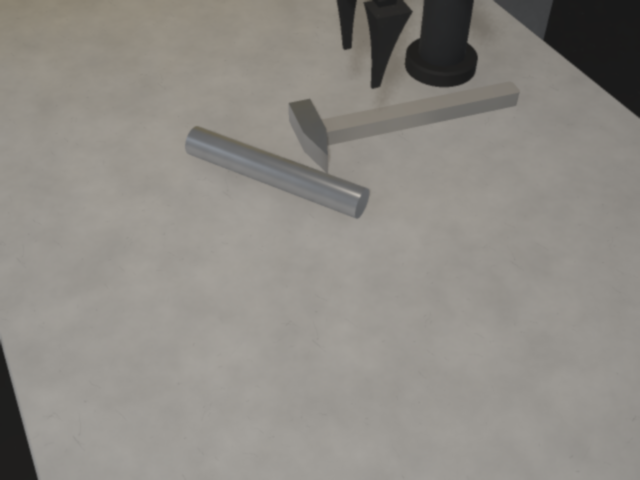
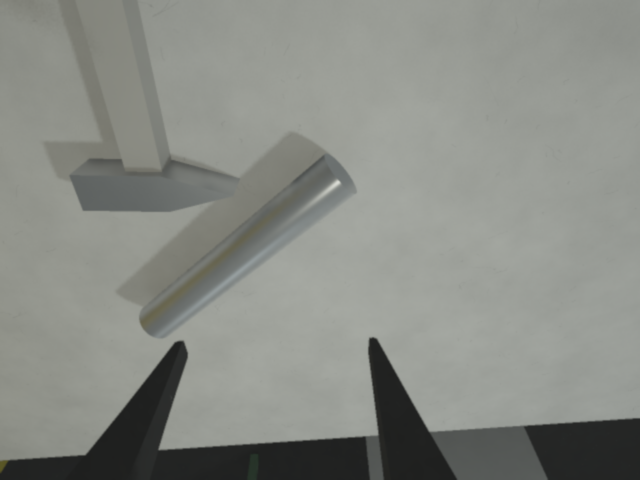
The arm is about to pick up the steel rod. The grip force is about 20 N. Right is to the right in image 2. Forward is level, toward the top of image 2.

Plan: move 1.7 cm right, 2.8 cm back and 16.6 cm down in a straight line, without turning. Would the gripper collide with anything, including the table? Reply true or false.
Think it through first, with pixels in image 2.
Path of the gripper's tip: (277, 345) to (322, 192)
Height above the table: 16.0 cm to -0.5 cm
After 13.7 cm, a finger hits the steel rod at (271, 212).
Answer: true
